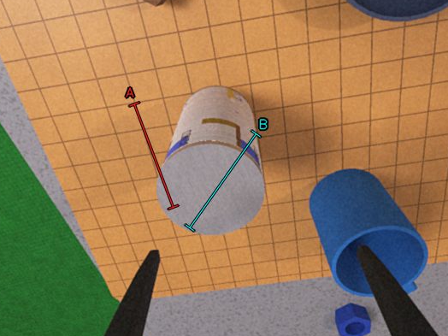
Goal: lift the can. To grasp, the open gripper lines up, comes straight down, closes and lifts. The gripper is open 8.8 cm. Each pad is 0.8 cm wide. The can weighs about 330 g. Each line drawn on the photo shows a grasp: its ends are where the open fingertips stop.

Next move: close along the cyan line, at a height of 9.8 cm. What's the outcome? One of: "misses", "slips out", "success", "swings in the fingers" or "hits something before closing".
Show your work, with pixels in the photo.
Open fingertips: (189, 227) and (256, 133)
Way in: clear.
The fingers overlap it by 2.4 cm from their tips.
Width at the pads: 6.5 cm
Once gripped, the pads press on it about 10° from head-on.
Weight: about 330 g
Center of mass: (214, 148), 0.9 cm horizontally from the middle of where it's gripped
The pads can hold that.
Answer: success
